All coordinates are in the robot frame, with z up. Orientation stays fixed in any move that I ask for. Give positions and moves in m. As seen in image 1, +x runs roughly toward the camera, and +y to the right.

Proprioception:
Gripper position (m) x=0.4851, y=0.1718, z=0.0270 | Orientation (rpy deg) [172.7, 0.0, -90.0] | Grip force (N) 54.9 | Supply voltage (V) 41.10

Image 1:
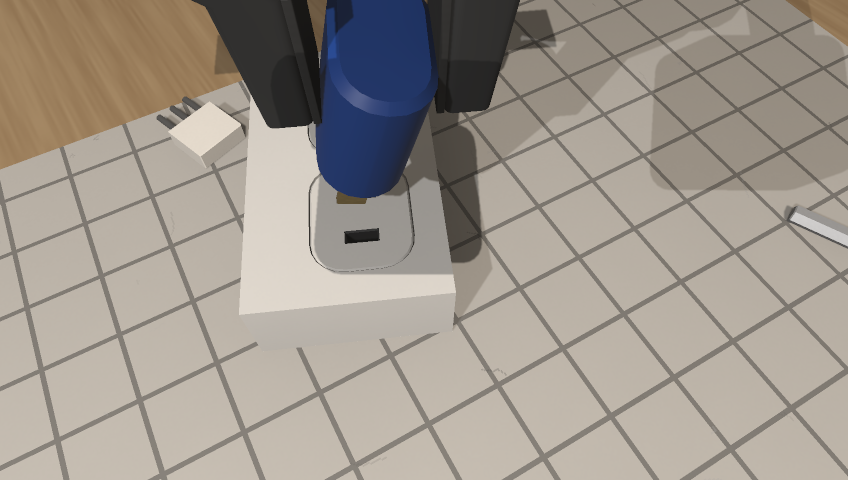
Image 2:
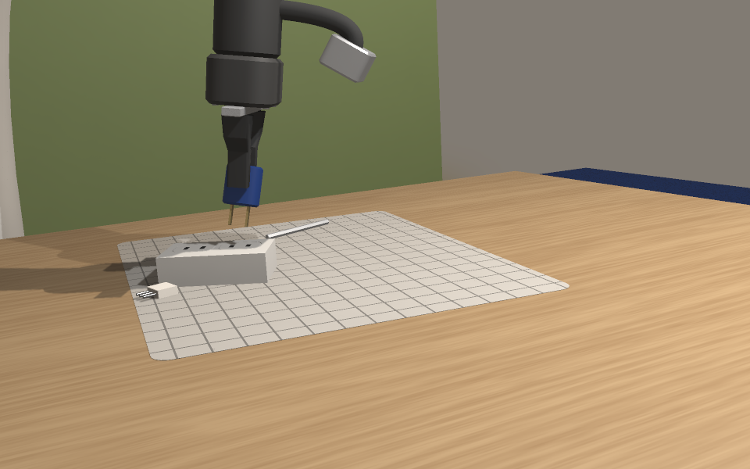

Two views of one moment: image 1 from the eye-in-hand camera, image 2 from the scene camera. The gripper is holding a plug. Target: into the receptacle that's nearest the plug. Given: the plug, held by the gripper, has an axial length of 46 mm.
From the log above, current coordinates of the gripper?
x=0.4851, y=0.1718, z=0.0270
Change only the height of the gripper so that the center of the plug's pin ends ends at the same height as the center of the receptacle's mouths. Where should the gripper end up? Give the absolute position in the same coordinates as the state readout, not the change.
x=0.4851, y=0.1718, z=0.0114
